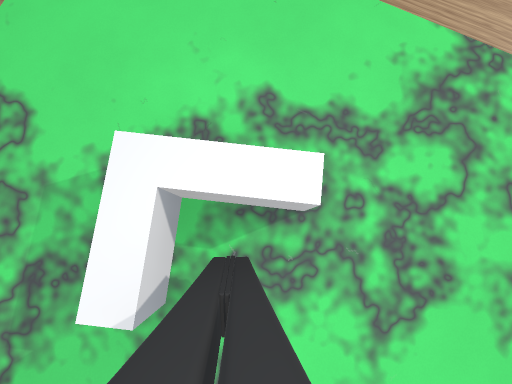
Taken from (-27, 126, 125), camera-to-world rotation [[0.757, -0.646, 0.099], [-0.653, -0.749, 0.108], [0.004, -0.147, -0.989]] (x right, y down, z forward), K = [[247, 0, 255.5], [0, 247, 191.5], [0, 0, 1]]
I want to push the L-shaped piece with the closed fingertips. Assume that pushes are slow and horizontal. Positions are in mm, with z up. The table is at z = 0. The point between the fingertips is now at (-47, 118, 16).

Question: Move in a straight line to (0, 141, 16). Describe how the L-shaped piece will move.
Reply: It slides, and turns counterclockwise by about 25° (seen from above).
